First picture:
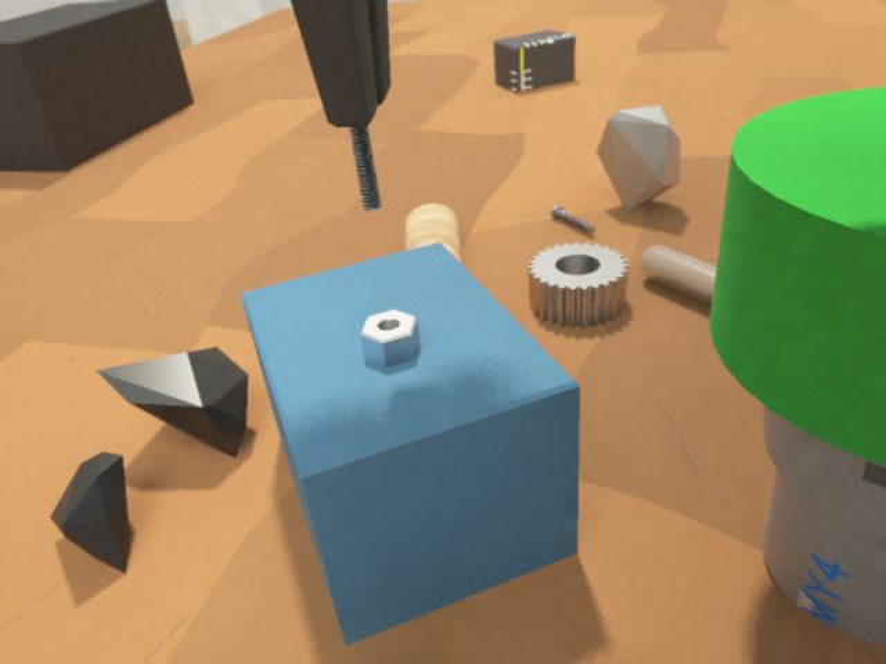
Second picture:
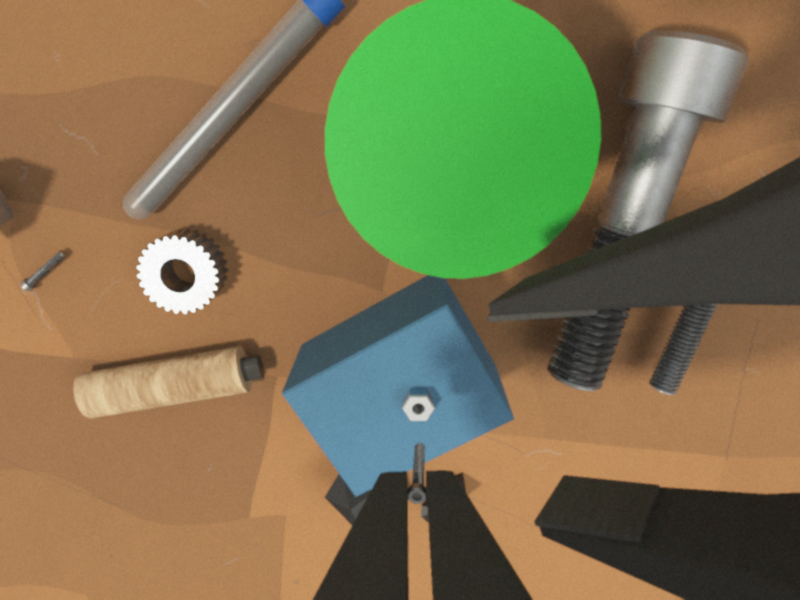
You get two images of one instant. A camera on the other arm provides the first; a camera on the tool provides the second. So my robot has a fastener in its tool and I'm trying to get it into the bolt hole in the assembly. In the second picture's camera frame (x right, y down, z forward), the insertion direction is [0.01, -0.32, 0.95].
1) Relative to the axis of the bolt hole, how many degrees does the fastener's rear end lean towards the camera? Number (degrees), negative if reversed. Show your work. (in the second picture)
If it were straight, the fastener would be seen about 33° from end-on
It's seen about 35° from end-on
Its rear end leans 35 - 33 = 2° further from the camera, so its leading end points nearer to the camera
=> -2
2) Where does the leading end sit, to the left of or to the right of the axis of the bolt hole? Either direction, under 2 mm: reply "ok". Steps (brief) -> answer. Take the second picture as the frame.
Leading end at (419,447), bolt hole at (418,409)
Gap along the axis ≈ 20.9 mm
Pushed straight in, it lands at (418,408)
Its miss has a component of 0.3 px to the left
Scale that way ≈ 3.33 px/mm
Offset = 0.3 / 3.33 = 0.1 mm
=> ok
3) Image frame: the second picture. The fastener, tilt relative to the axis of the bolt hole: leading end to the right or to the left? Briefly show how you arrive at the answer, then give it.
Leading end at (419,447)
10 mm back along its center line: (418,470)
If it were straight, that would be at (421,469)
The difference has a component of 2.5 px to the left
At about 3.98 px/mm, that's 2.5 / 3.98 = 0.6 mm
Its rear end leans asin(0.6 / 10) = 3° that way, so its leading end points to the right
=> right
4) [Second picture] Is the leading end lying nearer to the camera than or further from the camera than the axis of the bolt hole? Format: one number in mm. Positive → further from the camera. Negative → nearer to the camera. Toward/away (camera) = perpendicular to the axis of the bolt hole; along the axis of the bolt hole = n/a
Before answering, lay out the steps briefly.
The second picture: leading end at (419,447), bolt hole at (418,409)
The first picture: leading end at (372,208), bolt hole at (388,324)
Let g be the gap along the axis, d the offset away from the second picture's camera, and s the offset to the right in the second picture
s ≈ -0.1 mm
In the second picture it looks 10.0 mm out along the axis: 0.49 g + 0.87 d = 10.0
In the first picture it looks 17.8 mm out along the axis: 0.85 g + 0.12 d - 0.51 s = 17.8
Solving: g = 20.9 mm, d = -0.3 mm
=> -0.3
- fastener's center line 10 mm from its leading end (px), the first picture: (361,142)
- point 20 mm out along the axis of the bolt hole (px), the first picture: (371,213)
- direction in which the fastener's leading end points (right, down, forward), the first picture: [0.12, 0.87, 0.48]
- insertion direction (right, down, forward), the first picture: [0.10, 0.84, 0.53]
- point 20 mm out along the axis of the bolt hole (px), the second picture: (420,446)
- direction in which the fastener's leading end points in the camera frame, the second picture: [0.07, -0.36, 0.93]
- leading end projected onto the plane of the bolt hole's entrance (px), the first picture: (390,323)
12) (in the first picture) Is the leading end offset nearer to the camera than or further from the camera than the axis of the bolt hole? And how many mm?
0.0 mm
